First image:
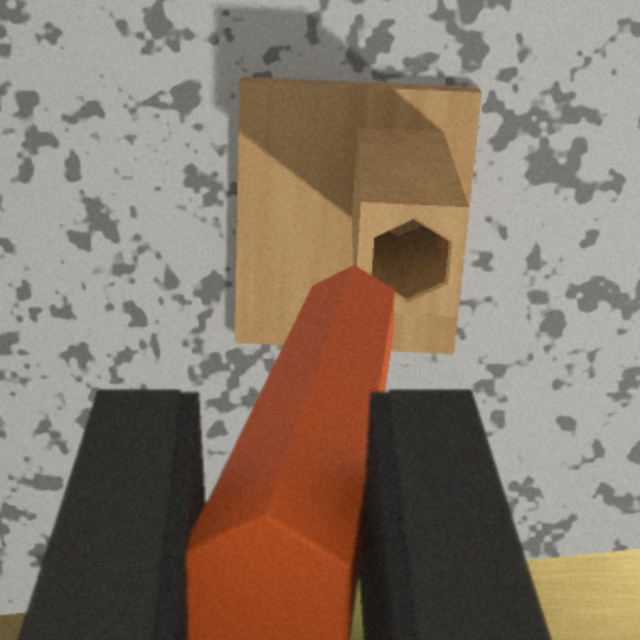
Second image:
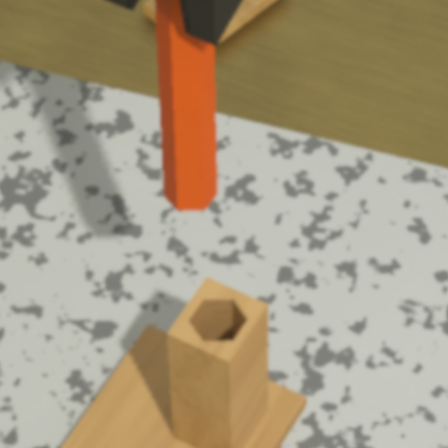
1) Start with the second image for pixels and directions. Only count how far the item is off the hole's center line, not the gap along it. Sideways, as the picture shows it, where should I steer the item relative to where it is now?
Further right
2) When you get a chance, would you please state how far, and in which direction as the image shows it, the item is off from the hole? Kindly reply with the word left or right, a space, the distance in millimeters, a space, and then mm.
left 5.6 mm
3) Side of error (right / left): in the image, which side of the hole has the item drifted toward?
Left
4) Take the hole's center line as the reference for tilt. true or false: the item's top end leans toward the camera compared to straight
false
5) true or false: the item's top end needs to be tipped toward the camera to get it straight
true
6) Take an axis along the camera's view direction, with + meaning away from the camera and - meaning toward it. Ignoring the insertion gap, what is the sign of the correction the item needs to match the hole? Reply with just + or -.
-
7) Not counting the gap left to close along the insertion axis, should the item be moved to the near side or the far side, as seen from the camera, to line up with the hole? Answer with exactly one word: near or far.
near
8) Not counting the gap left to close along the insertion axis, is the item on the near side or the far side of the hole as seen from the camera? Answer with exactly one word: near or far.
far
